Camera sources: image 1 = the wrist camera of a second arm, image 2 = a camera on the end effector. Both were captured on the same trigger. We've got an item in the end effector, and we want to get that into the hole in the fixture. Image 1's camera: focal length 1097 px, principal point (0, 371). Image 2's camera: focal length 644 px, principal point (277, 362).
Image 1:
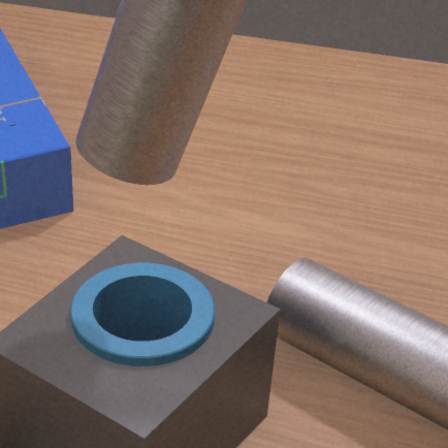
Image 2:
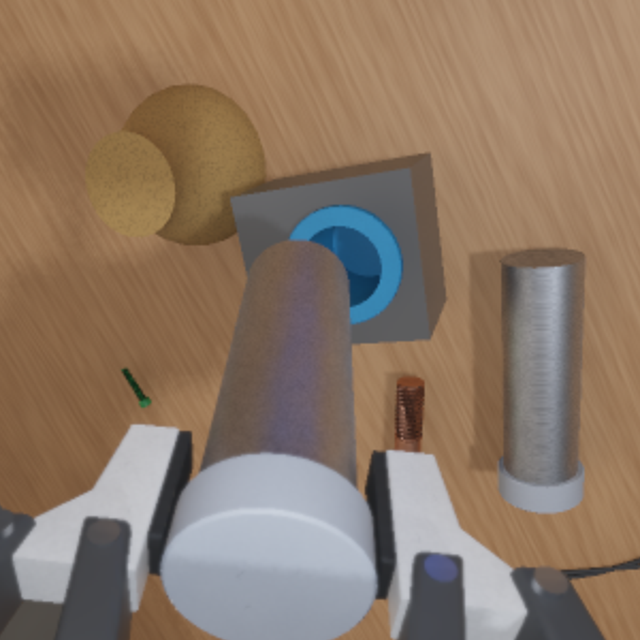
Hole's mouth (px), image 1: (142, 307)
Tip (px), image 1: (126, 153)
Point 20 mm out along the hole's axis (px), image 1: (142, 252)
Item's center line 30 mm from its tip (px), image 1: (165, 49)
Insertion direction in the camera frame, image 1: [0.09, 0.71, 0.70]
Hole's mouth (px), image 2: (340, 267)
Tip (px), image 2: (297, 287)
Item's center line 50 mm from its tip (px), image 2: (286, 399)
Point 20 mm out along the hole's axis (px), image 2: (323, 284)
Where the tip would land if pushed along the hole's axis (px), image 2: (343, 245)
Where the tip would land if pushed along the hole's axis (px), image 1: (127, 292)

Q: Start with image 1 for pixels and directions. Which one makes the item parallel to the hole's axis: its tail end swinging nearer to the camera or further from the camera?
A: Nearer

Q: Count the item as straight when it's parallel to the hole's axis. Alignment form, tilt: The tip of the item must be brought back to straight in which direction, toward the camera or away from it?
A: The tip must be brought back 3° away from the camera.

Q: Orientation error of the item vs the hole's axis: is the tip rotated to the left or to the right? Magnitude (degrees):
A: Left, 18°

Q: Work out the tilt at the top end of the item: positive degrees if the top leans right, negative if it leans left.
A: +18°

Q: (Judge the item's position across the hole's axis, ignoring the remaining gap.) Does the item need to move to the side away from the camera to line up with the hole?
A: No

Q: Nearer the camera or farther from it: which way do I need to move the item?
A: Nearer the camera.

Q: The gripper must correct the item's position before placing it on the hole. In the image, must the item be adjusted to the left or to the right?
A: To the right

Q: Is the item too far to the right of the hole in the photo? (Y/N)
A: N
